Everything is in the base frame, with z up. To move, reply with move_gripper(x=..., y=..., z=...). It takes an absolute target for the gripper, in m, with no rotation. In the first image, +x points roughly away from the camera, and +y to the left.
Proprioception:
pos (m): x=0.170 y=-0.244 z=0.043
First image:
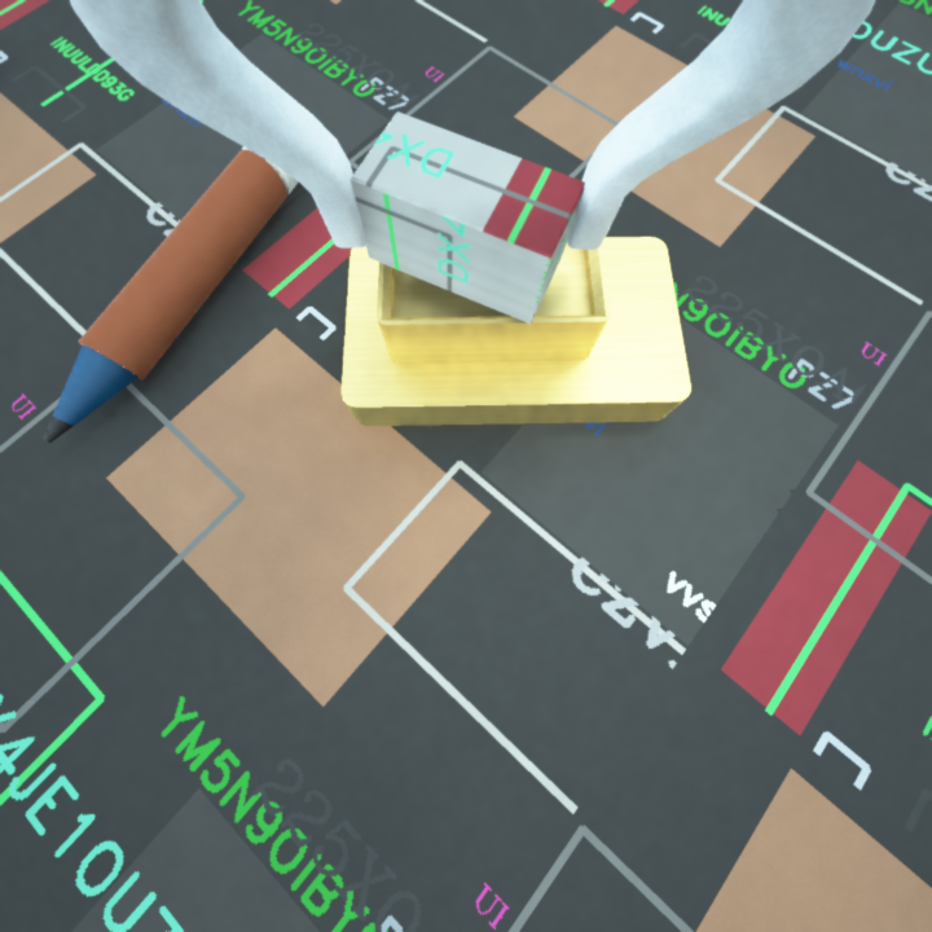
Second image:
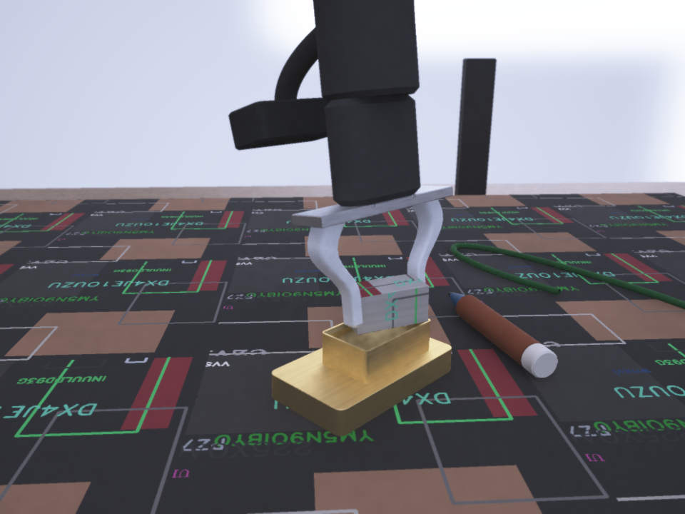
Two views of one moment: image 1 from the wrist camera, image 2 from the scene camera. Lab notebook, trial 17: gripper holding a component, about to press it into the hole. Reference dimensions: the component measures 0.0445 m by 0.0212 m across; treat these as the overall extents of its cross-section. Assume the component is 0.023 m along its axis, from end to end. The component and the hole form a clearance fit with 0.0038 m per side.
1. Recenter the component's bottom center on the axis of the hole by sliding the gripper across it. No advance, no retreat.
move_gripper(x=0.170, y=-0.251, z=0.043)
